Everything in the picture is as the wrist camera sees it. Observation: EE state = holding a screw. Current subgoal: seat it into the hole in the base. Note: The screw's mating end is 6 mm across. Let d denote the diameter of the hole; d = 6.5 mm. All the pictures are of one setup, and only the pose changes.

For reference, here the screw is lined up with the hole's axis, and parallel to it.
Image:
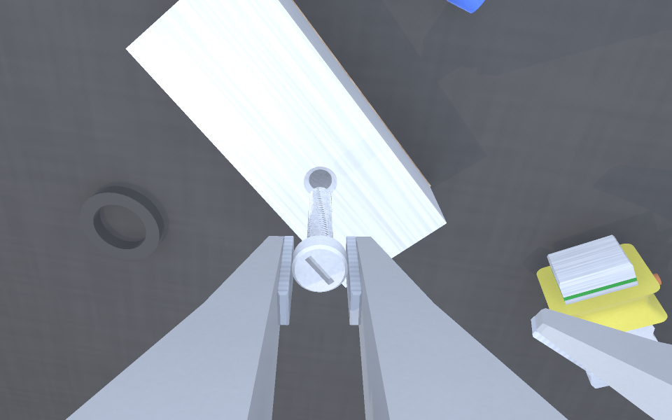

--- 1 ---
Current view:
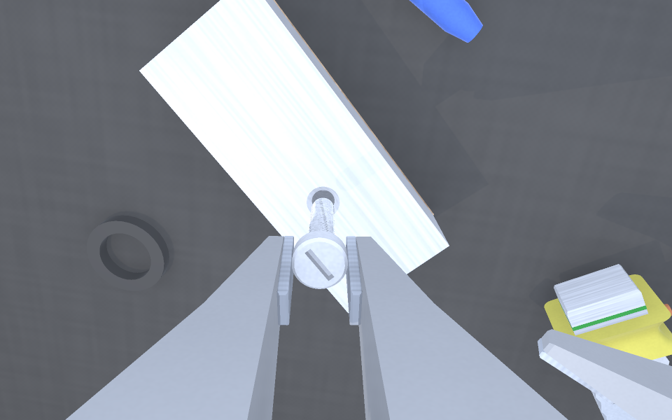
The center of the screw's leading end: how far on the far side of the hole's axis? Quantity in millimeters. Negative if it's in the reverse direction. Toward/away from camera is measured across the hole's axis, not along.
-1.6
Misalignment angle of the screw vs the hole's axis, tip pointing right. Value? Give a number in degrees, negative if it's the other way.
0
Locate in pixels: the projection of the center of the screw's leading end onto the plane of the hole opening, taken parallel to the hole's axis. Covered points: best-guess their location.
(323, 197)
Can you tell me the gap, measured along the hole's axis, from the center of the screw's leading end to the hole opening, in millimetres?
9.2

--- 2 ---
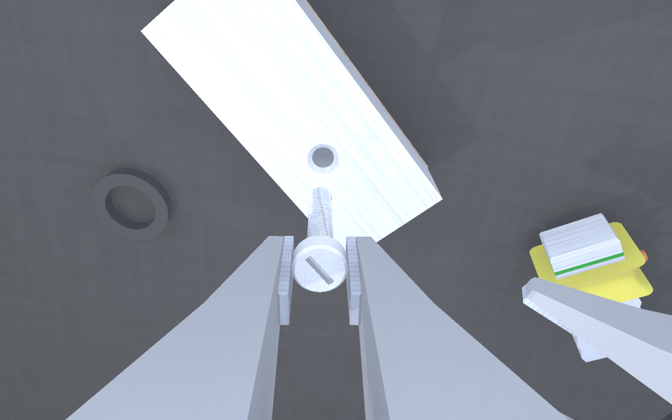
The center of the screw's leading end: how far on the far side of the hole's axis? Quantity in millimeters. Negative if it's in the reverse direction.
2.7
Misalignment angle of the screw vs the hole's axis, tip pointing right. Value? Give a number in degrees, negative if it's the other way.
0
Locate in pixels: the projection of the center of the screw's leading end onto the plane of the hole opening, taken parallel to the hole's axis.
(320, 167)
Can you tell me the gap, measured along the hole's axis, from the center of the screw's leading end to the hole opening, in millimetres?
20.2

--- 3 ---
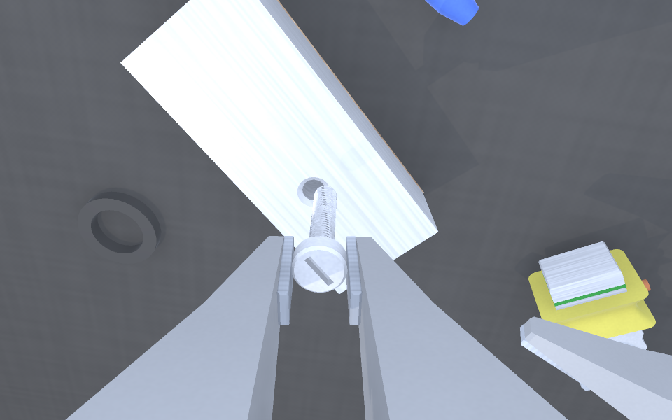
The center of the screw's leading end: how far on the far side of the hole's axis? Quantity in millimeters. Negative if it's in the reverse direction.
-4.1
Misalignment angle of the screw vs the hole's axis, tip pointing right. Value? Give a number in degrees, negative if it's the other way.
2
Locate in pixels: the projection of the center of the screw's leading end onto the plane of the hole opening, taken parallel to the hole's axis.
(325, 179)
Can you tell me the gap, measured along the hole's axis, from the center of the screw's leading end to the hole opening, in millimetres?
10.3

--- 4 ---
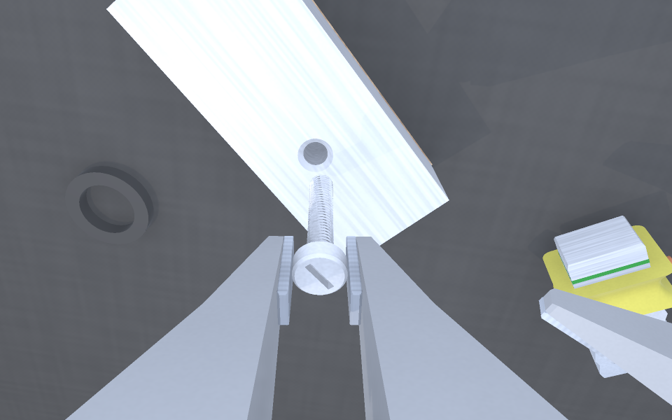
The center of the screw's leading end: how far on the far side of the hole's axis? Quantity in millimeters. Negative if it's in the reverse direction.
5.6
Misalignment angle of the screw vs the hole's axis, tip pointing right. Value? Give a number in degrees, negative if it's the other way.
0
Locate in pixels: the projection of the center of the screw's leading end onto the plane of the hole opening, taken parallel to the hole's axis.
(321, 175)
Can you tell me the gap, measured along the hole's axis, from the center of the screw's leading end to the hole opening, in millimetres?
5.6

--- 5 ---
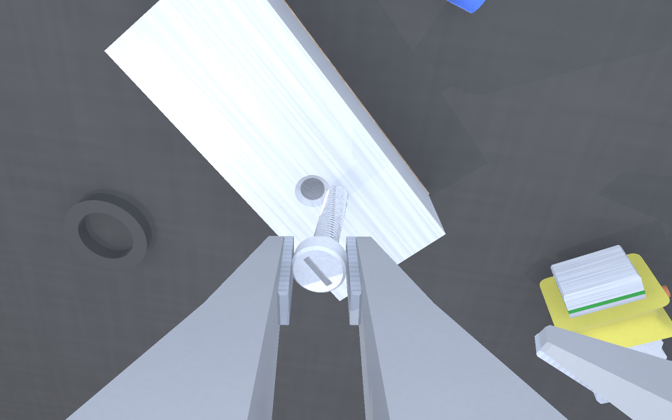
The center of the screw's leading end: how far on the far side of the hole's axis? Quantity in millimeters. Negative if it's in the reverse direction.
0.3
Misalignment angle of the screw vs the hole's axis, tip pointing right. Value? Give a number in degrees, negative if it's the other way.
8
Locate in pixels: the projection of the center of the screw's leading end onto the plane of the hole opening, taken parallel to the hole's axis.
(337, 191)
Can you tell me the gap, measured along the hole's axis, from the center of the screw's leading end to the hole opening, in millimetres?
2.0

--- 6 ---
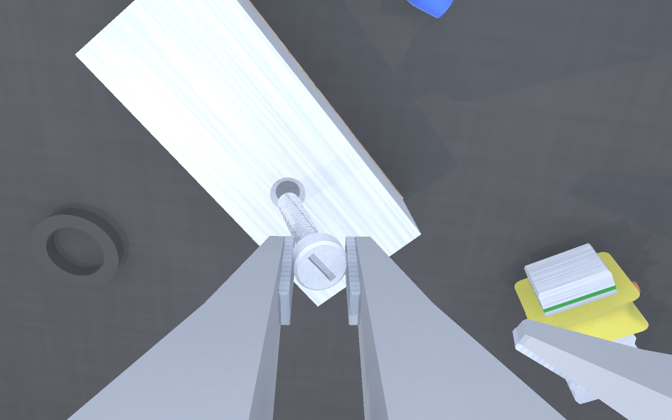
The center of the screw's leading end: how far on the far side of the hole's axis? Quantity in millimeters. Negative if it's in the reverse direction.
1.5
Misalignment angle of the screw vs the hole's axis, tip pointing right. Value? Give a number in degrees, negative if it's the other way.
-11
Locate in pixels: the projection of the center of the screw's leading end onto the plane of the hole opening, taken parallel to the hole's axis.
(288, 199)
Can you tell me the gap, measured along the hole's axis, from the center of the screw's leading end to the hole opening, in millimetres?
2.3

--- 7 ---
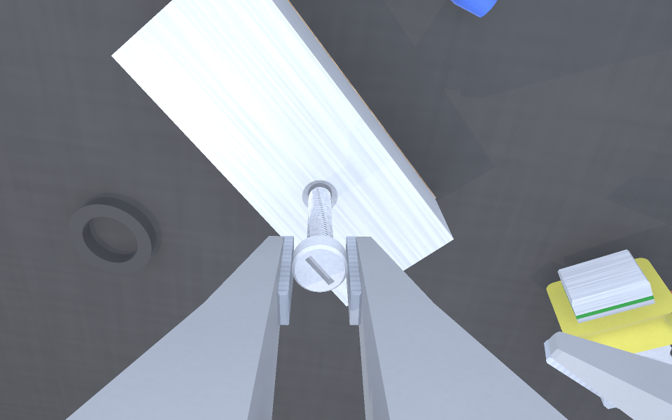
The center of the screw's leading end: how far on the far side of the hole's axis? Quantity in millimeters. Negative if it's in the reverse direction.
0.0
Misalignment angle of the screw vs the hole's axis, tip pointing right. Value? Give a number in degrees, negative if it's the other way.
0
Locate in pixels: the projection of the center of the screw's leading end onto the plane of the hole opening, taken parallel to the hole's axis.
(320, 196)
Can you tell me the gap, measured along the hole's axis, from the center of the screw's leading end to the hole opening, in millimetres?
0.2
